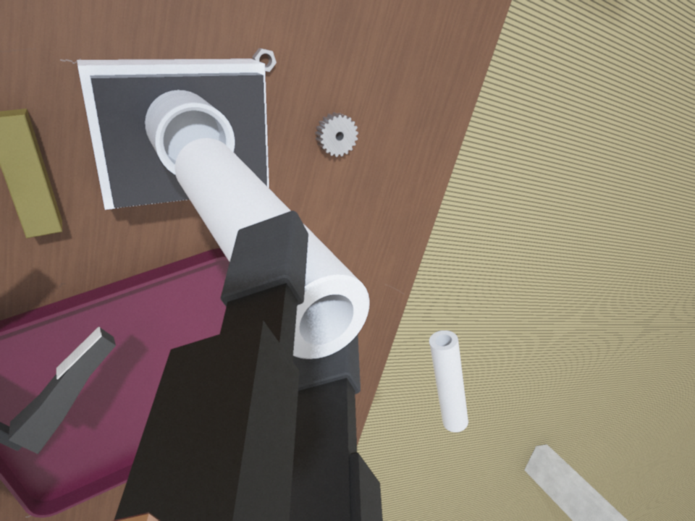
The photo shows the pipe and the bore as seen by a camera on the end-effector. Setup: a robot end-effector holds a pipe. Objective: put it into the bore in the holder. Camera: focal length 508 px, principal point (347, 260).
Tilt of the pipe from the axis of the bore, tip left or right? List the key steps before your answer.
Tip at (206, 167)
50 mm back along its center line: (238, 208)
If it were straight, that would be at (233, 201)
The difference has a component of 4.9 px right
At about 2.46 px/mm, that's 4.9 / 2.46 = 2.0 mm
Its rear end leans asin(2.0 / 50) = 2° that way, so its tip points left
So: Left

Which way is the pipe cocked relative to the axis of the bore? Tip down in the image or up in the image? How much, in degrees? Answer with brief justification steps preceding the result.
Tip at (206, 167)
50 mm back along its center line: (238, 208)
If it were straight, that would be at (233, 201)
The difference has a component of 7.9 px down in the image
At about 2.32 px/mm, that's 7.9 / 2.32 = 3.4 mm
Its rear end leans asin(3.4 / 50) = 4° that way, so its tip points up in the image
So: Up, 4°

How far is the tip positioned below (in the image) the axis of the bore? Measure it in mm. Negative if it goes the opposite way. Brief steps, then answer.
Tip at (206, 167), bore at (196, 142)
Gap along the axis ≈ 25.6 mm
Pushed straight in, it lands at (195, 154)
Its miss has a component of 11.2 px down in the image
Scale that way ≈ 1.92 px/mm
Offset = 11.2 / 1.92 = 5.8 mm
So: 5.8
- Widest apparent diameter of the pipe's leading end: 61 px
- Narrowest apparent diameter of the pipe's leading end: 57 px
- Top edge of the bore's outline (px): (191, 111)
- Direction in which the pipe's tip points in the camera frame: [-0.47, -0.47, 0.75]
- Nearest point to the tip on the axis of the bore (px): (207, 155)
